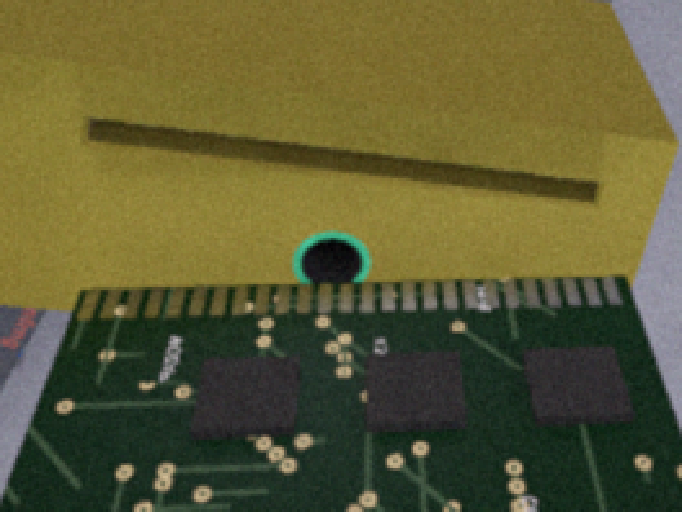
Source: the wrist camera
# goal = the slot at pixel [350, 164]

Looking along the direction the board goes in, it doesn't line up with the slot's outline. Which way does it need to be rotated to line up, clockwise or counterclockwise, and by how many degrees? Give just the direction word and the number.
clockwise 8.8
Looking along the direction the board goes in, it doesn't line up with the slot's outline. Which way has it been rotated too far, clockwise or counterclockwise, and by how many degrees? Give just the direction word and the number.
counterclockwise 8.8
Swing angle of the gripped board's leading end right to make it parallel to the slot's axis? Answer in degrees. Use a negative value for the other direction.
0.8
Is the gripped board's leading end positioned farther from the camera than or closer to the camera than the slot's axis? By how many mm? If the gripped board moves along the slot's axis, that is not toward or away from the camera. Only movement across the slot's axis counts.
farther, 6.9 mm
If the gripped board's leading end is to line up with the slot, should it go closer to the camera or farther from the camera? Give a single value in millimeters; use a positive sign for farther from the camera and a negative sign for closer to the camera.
-6.9
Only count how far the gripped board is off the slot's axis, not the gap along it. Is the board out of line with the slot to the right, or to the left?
right
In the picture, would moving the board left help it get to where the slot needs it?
Yes
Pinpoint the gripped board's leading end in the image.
(360, 287)
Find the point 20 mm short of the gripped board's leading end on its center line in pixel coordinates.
(359, 472)
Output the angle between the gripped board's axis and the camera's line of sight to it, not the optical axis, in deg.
42.5°
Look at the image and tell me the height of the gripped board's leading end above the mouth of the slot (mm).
10.1 mm
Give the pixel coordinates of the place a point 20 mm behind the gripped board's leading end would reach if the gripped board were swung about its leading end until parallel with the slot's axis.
(355, 474)
